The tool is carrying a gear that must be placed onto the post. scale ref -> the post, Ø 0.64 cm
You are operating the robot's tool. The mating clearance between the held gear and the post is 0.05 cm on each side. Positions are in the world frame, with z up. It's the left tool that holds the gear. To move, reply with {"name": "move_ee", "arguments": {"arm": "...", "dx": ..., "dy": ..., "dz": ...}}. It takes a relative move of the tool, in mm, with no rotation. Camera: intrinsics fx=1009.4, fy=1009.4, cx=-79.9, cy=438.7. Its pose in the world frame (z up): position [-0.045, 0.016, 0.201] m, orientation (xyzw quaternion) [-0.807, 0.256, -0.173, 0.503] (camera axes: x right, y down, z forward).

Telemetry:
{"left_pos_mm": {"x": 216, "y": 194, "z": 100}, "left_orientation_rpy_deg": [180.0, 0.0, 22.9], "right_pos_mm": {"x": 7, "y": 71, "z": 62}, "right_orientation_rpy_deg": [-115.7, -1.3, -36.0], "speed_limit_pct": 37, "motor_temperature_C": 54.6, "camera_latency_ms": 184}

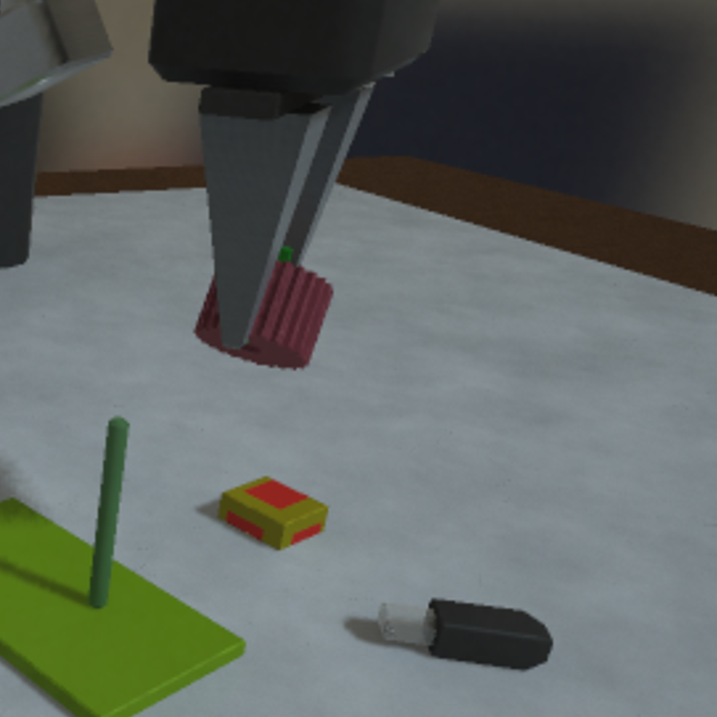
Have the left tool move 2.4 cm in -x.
{"name": "move_ee", "arguments": {"arm": "left", "dx": -24, "dy": 0, "dz": 0}}
